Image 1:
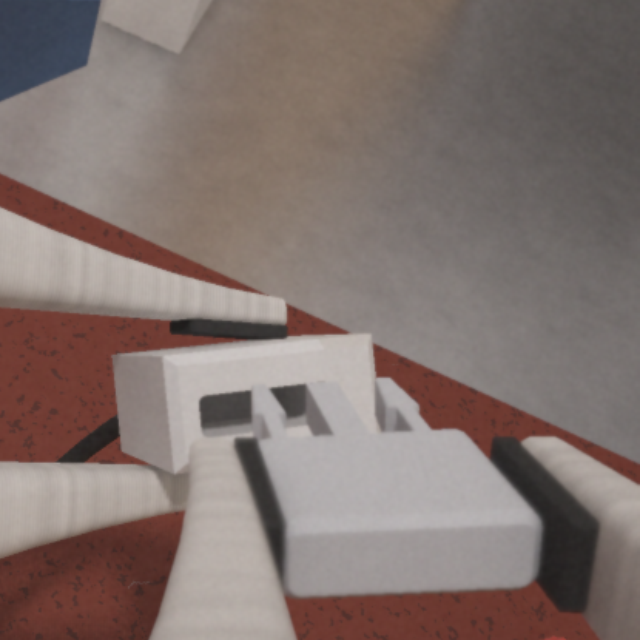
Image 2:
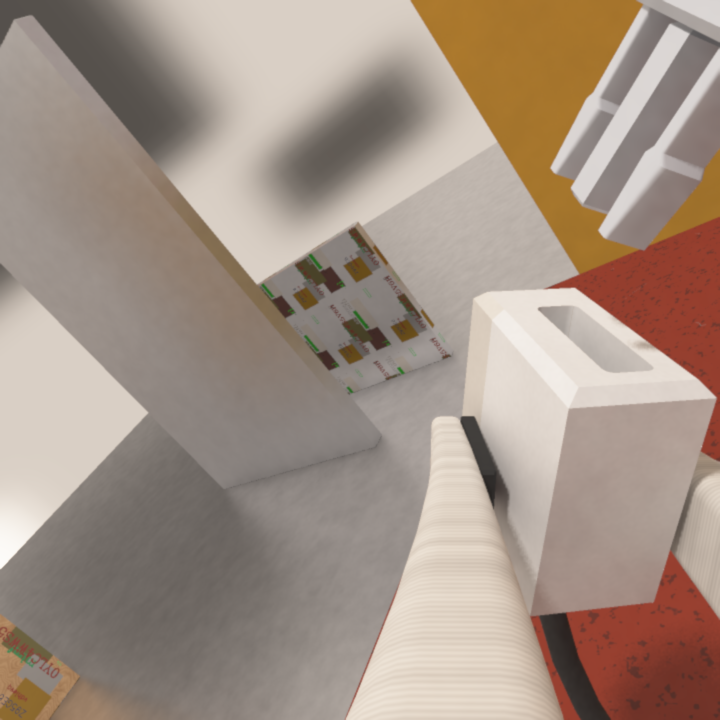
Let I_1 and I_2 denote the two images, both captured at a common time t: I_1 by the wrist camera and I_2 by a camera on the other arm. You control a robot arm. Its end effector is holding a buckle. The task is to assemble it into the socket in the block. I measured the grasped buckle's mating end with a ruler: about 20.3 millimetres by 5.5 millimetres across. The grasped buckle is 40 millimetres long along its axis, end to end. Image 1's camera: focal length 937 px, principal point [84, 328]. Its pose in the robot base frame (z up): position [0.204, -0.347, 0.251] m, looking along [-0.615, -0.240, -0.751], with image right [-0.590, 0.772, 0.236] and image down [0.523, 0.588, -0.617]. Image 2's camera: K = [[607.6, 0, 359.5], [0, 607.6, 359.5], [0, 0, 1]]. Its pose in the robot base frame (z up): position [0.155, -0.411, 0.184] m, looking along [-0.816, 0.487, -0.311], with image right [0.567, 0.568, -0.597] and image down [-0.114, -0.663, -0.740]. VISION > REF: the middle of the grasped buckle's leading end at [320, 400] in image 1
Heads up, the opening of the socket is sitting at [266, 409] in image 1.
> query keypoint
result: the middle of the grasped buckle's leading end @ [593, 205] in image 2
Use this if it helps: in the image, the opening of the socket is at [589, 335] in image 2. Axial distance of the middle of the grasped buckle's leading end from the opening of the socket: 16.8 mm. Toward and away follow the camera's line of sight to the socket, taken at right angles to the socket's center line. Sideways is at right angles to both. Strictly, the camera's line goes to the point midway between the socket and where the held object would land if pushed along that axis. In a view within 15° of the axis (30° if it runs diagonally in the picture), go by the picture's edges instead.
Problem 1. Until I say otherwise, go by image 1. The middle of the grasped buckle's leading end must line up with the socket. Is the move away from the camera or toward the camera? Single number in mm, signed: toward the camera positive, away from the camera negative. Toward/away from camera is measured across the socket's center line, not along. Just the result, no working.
0.3
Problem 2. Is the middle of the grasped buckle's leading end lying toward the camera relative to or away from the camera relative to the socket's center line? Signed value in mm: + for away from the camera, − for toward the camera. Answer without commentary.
0.3
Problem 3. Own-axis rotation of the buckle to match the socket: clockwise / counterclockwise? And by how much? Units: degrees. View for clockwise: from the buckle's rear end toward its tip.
0°
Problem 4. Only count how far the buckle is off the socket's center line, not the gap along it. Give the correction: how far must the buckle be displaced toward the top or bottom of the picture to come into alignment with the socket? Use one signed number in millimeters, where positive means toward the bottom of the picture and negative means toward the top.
+2.3 mm
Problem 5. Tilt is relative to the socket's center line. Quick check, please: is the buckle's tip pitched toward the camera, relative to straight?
No
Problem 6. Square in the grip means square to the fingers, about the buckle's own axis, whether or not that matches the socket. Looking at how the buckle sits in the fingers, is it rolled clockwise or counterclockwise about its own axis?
Counterclockwise
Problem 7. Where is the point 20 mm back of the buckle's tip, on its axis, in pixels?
[357, 466]
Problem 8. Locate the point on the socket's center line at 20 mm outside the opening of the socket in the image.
[327, 419]
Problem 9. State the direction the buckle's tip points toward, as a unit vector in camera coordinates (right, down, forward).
[0.03, -0.30, 0.95]
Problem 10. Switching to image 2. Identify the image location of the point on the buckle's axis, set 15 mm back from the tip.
[674, 80]
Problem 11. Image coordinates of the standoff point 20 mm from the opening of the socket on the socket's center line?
[619, 179]
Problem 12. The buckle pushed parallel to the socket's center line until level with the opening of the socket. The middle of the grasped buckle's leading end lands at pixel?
[571, 333]
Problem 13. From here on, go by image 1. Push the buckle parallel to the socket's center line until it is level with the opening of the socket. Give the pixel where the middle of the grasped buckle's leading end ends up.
[270, 394]
